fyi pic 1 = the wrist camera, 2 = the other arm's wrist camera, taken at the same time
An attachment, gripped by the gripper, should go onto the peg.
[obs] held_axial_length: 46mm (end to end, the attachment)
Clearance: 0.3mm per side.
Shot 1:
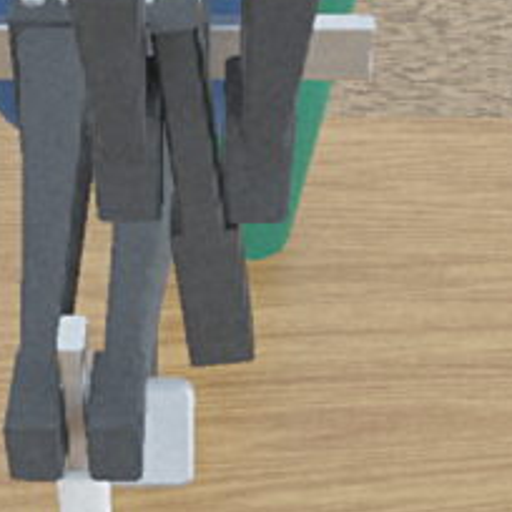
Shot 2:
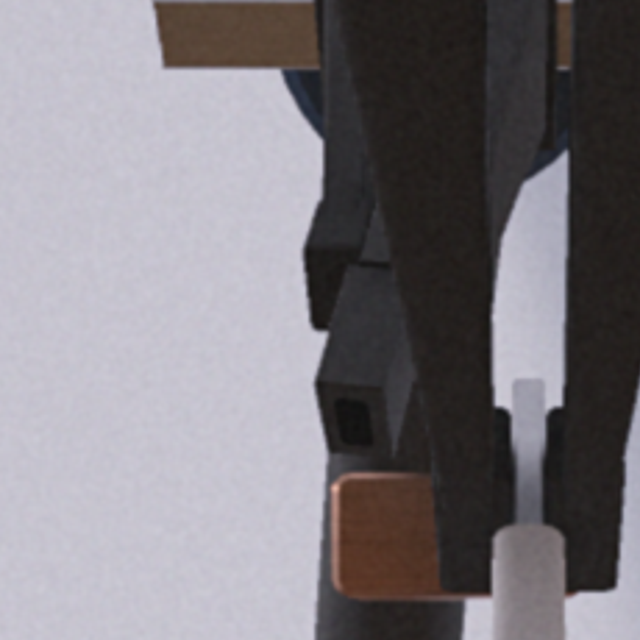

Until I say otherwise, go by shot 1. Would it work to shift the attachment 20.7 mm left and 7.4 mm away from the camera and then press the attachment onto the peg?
Not yet. Swing the attachment's back end 7.5 deg right and 6.7 deg toward the camera, pivoting on its leading end. Then make that move, and push it straight on.
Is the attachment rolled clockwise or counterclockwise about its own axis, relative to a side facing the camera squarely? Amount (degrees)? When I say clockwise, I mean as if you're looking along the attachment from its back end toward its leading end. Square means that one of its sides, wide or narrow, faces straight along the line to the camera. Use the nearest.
3.9 deg clockwise
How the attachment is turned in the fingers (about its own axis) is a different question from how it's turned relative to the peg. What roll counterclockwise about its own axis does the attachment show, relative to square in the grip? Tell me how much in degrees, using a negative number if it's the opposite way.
-0.4
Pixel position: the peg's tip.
(71,332)
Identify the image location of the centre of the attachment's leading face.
(222,340)
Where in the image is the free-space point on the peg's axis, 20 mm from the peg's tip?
(62,214)
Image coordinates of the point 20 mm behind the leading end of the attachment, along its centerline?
(203,208)
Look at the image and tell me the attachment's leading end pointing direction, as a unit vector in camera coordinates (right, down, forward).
[0.14, 0.83, 0.55]
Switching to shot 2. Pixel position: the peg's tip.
(528,403)
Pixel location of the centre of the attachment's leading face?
(354,422)
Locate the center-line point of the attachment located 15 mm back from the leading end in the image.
(377,334)
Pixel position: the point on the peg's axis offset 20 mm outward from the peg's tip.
(528,296)
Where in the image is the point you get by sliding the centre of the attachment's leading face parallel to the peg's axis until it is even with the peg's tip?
(351,445)
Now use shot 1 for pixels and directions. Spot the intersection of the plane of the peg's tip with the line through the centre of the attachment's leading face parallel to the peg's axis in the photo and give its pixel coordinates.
(221,362)
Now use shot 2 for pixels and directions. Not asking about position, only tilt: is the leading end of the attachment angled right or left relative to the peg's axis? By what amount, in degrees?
7.1 deg left
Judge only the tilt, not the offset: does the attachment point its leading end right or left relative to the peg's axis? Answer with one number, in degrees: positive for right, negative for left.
-7.1
